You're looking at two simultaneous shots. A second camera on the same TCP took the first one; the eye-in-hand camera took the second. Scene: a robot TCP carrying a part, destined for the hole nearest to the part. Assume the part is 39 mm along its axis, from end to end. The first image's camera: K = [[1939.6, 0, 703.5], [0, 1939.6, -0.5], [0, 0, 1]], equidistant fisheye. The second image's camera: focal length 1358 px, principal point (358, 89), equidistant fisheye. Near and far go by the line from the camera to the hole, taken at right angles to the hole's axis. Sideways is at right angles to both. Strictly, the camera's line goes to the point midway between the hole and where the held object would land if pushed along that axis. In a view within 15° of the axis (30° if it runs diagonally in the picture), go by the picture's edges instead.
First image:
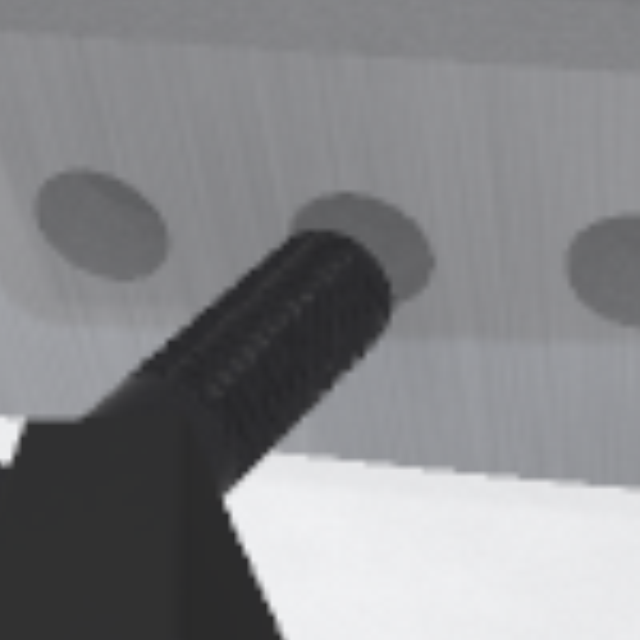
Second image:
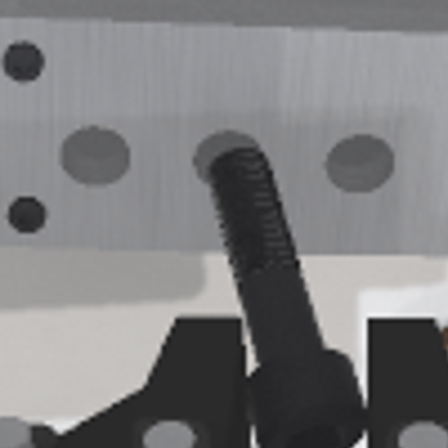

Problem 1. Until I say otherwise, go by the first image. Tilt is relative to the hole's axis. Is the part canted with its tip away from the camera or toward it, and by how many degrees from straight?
Tip away from the camera, 10.4°

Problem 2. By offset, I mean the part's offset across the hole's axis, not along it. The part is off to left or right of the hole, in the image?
Left

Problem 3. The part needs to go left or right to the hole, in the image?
Right

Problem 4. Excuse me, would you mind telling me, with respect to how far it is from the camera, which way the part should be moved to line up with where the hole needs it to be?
Nearer the camera

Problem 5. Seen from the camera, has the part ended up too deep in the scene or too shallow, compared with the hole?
Too deep

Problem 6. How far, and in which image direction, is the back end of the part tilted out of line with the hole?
15.8° to the left

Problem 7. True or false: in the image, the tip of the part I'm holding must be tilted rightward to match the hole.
False
